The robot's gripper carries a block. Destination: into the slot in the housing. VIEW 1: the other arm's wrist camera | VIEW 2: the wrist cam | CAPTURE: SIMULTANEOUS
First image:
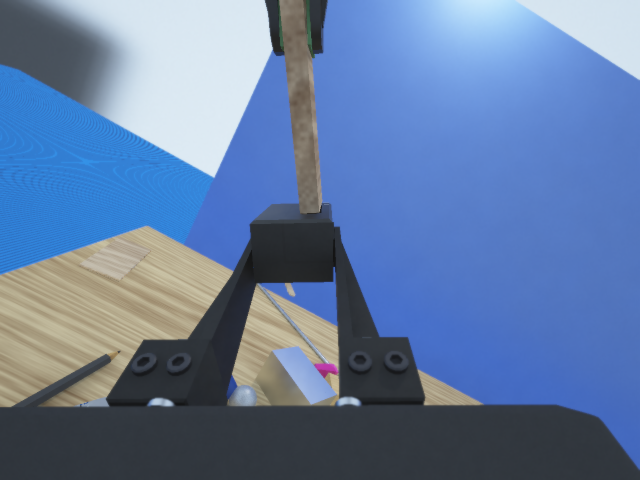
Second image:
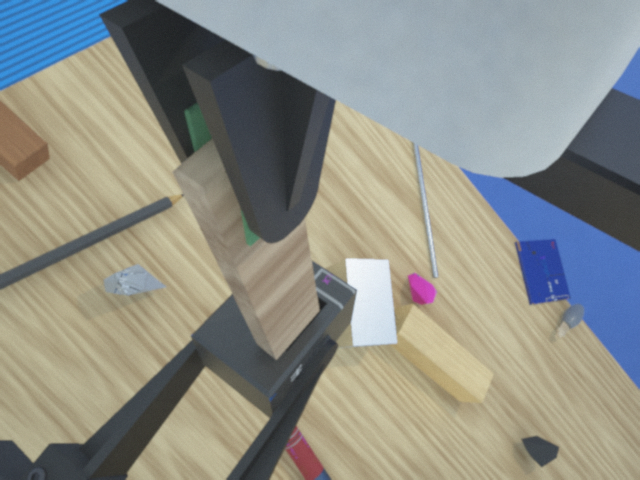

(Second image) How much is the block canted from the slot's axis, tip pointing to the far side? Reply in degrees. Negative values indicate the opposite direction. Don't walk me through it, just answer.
3
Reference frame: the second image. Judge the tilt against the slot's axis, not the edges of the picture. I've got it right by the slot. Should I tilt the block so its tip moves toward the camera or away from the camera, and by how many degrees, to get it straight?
Tip toward the camera, 3°
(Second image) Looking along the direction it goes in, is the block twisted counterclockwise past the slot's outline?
No.
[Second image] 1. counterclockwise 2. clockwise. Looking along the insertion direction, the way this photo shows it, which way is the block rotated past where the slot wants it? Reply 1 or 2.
2
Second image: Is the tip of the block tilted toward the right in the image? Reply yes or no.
yes
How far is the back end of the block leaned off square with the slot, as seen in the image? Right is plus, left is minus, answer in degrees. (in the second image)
-5°
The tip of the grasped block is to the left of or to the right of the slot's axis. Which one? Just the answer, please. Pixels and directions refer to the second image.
Left
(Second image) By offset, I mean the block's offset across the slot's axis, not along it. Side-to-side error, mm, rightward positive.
-3 mm
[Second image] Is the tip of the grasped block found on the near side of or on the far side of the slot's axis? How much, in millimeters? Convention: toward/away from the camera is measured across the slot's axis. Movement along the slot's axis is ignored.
3 mm to the near side
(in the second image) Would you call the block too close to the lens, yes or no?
Yes
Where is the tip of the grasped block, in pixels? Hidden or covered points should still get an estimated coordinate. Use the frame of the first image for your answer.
x=312, y=208
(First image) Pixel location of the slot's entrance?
x=312, y=209
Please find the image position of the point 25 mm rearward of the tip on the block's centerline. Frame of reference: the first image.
x=306, y=147
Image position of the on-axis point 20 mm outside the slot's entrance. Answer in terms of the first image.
x=310, y=162
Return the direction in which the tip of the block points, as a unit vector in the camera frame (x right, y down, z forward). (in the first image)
[0.07, 0.94, 0.35]
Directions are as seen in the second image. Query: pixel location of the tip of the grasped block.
x=288, y=327
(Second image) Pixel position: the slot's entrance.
x=297, y=319
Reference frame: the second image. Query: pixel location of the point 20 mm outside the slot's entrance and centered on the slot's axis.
x=296, y=286
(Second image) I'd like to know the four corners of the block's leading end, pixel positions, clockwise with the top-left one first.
x=300, y=299, x=316, y=311, x=276, y=357, x=260, y=344
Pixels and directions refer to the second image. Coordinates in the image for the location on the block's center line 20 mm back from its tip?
x=280, y=299
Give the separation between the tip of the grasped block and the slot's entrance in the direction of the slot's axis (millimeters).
1
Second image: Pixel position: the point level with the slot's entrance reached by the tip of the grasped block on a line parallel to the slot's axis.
x=289, y=329
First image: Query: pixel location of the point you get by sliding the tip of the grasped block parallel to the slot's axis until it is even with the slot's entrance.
x=312, y=210
